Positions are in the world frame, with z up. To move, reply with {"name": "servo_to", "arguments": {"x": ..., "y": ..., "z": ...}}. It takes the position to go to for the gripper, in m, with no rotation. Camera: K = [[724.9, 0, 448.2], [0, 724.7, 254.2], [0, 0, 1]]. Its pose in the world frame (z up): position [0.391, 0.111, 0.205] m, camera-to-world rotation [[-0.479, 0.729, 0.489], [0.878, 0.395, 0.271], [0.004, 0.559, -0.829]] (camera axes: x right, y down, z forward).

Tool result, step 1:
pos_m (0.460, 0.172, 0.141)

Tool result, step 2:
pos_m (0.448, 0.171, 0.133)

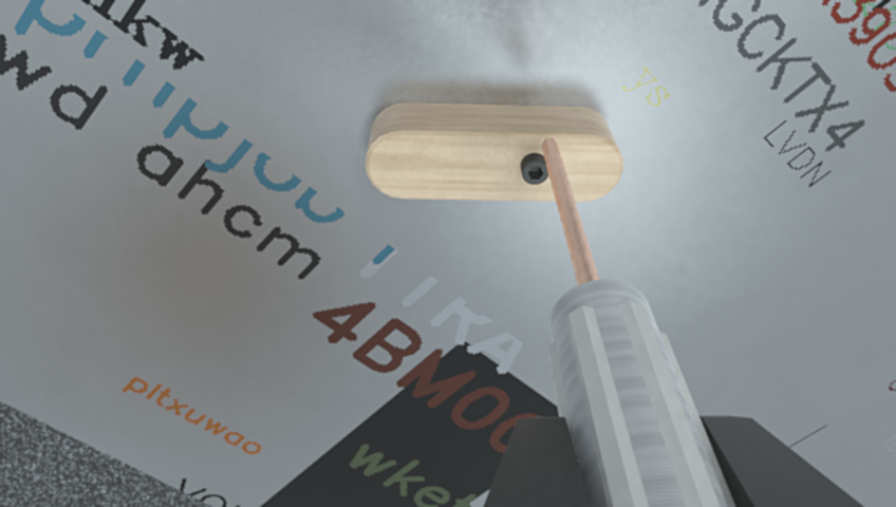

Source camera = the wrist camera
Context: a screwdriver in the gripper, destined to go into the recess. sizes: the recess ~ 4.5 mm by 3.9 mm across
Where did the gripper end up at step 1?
(0.460, 0.172, 0.141)
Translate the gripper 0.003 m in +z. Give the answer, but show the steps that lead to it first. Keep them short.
Now at (0.448, 0.171, 0.133)
Move by (0.000, 0.000, 0.003)
x: 0.448 + 0.000 = 0.448
y: 0.171 + 0.000 = 0.171
z: 0.133 + 0.003 = 0.136
Answer: {"name": "servo_to", "arguments": {"x": 0.448, "y": 0.171, "z": 0.136}}
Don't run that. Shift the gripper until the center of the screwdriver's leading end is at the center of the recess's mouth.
{"name": "servo_to", "arguments": {"x": 0.460, "y": 0.175, "z": 0.126}}
